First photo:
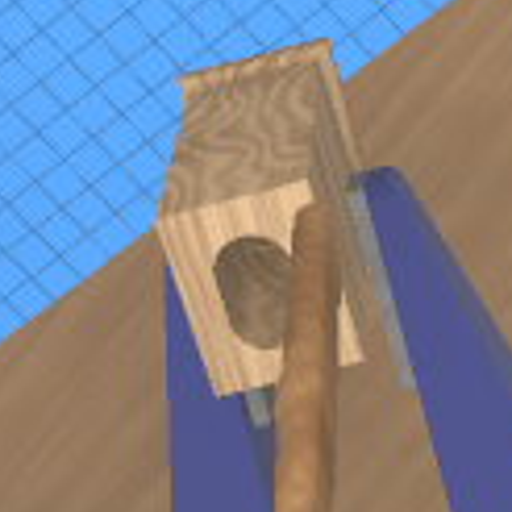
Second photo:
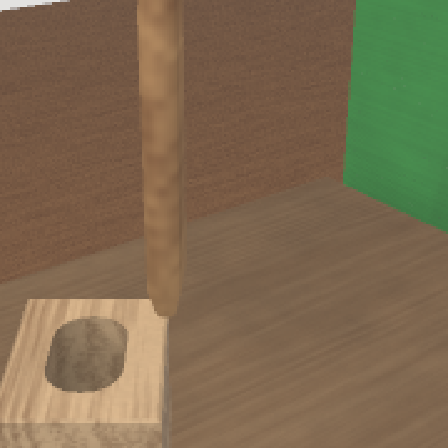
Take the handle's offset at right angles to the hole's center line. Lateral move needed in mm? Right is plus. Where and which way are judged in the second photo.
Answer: -10 mm
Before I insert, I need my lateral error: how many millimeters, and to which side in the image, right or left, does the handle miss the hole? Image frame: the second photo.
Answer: 10 mm, right
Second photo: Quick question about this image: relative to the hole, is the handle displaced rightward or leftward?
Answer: It's displaced rightward.
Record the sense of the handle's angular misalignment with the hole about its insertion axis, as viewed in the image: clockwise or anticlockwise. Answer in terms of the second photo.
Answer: clockwise
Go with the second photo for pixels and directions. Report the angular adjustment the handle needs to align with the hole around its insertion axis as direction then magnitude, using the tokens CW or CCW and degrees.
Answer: CCW 5
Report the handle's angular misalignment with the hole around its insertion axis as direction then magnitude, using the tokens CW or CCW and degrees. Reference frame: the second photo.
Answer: CW 5
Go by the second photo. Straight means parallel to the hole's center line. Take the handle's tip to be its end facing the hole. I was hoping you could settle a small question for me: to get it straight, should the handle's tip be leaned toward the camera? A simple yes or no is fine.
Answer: Yes
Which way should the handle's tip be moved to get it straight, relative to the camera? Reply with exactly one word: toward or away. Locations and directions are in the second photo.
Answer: toward
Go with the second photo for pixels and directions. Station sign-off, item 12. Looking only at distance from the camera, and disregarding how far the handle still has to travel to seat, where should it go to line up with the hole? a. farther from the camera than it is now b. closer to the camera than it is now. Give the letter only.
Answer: b
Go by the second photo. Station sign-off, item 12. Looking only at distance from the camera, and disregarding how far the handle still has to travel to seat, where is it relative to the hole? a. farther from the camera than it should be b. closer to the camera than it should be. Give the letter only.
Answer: a
